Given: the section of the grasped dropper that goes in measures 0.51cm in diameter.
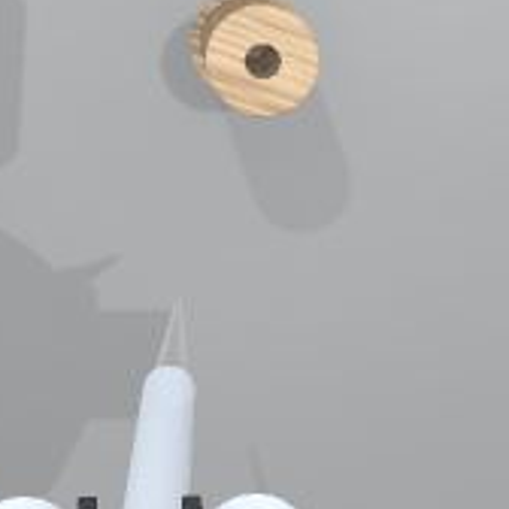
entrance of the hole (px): [262, 61]
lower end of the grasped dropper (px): [178, 303]
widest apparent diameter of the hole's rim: 37 px
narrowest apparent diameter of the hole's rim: 36 px
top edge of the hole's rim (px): [263, 43]
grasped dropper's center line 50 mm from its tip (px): [165, 423]
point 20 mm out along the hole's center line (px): [272, 73]
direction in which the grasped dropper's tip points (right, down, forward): [0.08, -0.39, 0.92]
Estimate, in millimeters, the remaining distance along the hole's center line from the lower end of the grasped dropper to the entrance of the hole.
Can't tell exactly when looking along the axis: probably 10 to 32 mm. A side view would settle it.
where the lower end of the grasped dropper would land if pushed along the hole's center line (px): [177, 267]
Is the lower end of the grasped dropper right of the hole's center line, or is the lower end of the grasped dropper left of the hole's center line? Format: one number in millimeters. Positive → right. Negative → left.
-14.5
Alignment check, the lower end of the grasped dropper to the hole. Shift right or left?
right
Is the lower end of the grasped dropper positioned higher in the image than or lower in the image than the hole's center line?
lower
